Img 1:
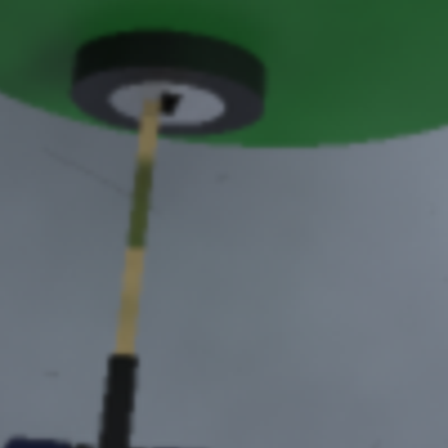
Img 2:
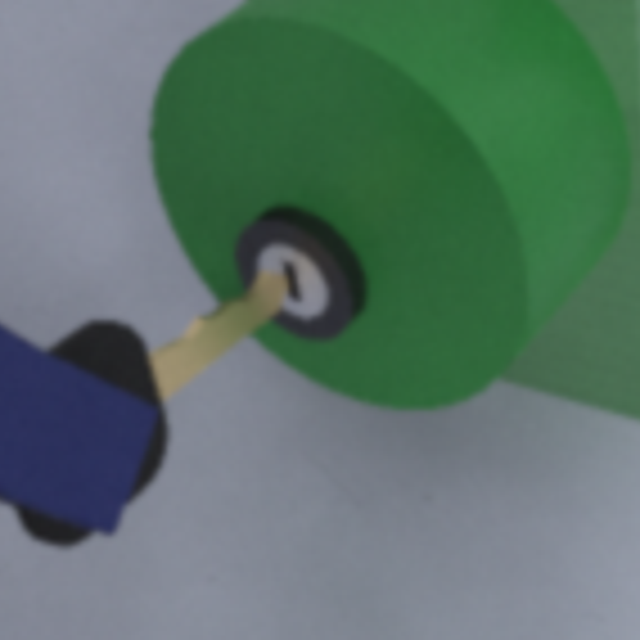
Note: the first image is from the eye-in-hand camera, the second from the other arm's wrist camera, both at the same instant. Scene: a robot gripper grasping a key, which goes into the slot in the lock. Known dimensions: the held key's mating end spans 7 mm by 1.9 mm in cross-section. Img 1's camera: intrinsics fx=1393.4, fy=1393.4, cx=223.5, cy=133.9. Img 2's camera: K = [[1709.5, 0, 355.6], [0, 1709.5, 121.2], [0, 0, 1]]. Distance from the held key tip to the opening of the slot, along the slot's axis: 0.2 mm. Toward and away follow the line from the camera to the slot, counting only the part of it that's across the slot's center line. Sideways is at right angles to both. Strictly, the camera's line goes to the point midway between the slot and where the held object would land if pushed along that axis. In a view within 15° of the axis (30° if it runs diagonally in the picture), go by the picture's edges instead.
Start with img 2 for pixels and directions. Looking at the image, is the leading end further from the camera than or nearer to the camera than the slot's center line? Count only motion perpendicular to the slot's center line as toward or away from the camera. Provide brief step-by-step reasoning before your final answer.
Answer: Img 2: leading end at (282, 280), slot at (292, 281)
Img 1: leading end at (151, 104), slot at (167, 104)
Let g be the gap along the axis, d the offset away from img 2's camera, and s the offset downward in img 2
s ≈ -1.2 mm
In img 2 it looks 1.0 mm out along the axis: 0.79 g + 0.62 d = 1.0
In img 1 it looks -1.8 mm across the axis (right is positive): -0.8 d + 0.6 s = -1.8
Solving: g = 0.2 mm, d = 1.4 mm
So: further
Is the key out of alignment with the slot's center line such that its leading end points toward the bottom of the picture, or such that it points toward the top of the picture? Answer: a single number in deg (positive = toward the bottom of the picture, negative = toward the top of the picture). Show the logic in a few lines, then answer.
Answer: Leading end at (282, 280)
30 mm back along its center line: (152, 379)
If it were straight, that would be at (159, 393)
The difference has a component of 14.8 px toward the top of the picture
At about 7.03 px/mm, that's 14.8 / 7.03 = 2.1 mm
Its back end leans asin(2.1 / 30) = 4° that way, so its leading end points toward the bottom of the picture
So: 4
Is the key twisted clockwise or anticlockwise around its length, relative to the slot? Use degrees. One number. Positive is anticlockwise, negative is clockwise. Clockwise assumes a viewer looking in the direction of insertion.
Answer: 7
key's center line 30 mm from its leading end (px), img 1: (123, 364)
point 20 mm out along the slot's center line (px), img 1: (153, 276)
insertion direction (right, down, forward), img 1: [0.06, -0.94, 0.33]
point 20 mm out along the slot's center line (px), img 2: (213, 355)
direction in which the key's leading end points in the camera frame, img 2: [0.59, -0.41, 0.70]
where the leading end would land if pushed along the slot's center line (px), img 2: (283, 279)
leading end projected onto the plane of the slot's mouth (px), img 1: (151, 102)
